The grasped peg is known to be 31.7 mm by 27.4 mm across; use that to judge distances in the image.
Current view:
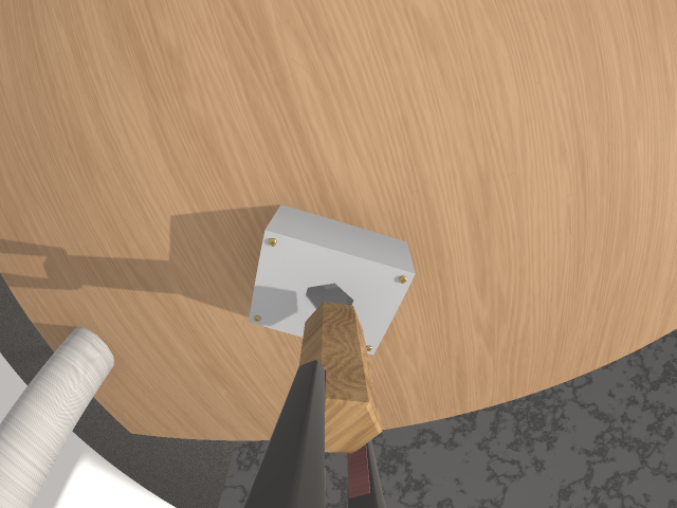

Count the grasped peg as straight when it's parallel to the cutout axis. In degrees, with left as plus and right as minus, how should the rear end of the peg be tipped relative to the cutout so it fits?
+4°
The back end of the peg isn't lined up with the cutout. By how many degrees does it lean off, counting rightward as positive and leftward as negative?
+4°
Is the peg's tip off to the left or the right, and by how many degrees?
The left, 4°
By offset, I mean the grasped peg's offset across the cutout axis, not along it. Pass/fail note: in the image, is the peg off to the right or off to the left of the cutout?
Off to the right
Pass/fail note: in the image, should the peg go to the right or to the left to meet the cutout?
To the left
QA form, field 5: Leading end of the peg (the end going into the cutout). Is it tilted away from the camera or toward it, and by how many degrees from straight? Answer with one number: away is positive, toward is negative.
13°
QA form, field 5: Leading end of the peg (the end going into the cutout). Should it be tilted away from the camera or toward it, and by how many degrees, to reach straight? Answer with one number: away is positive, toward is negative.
-13°
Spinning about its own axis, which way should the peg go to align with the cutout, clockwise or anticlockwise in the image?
It should go anticlockwise.
